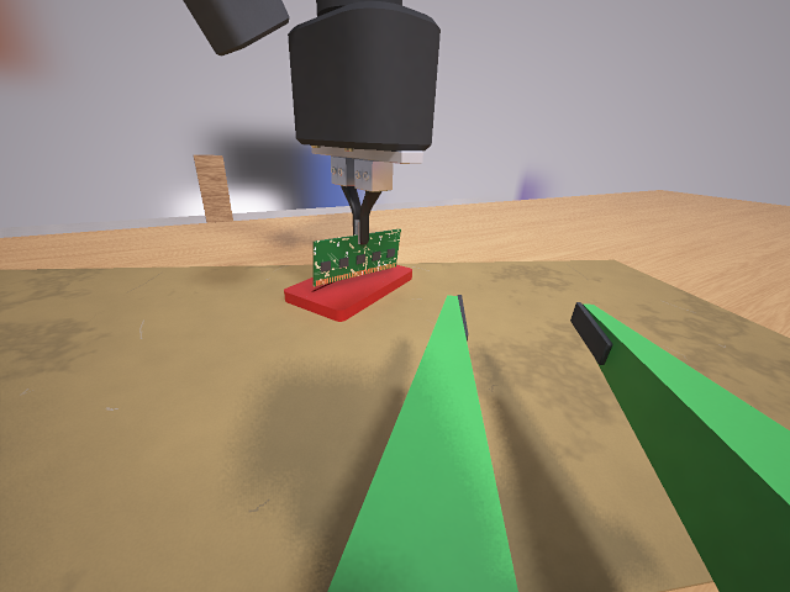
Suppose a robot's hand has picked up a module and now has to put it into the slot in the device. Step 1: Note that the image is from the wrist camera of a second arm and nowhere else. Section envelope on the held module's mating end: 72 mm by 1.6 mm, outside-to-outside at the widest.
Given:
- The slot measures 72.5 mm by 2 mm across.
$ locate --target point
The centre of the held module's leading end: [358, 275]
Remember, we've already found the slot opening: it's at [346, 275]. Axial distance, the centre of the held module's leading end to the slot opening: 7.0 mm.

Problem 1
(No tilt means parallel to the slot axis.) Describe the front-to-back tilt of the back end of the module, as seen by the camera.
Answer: Leaning toward the camera
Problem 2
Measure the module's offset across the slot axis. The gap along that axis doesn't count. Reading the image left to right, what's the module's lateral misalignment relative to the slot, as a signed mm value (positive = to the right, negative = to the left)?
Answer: +8.9 mm
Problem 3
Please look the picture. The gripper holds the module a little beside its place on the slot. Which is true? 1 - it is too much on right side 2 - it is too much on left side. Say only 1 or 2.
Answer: 1
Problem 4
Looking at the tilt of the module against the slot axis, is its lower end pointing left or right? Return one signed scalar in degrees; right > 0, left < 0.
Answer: -4
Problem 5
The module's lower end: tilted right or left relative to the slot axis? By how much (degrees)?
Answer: 4° left
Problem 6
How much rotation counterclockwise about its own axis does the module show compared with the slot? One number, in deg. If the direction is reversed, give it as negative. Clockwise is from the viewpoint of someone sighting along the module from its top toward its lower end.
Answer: -16
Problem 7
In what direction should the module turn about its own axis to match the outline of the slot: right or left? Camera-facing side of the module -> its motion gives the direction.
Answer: right
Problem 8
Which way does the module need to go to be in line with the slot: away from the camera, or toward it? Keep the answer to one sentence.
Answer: It needs to go away from the camera.
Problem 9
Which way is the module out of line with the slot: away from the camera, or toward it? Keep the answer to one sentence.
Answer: It is out of line toward the camera.
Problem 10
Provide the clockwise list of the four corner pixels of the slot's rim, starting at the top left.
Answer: [312, 290], [371, 263], [373, 263], [314, 291]
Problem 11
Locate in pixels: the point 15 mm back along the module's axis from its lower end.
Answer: [359, 256]
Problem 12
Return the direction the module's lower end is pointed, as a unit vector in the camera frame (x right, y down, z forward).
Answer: [-0.12, 0.88, 0.46]
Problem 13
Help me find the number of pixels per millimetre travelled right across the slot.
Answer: 1.3
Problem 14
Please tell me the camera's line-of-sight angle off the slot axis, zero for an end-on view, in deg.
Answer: 68
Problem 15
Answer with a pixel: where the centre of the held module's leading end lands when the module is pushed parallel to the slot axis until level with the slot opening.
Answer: [358, 284]
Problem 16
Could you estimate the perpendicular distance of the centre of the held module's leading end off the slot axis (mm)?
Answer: 19.1
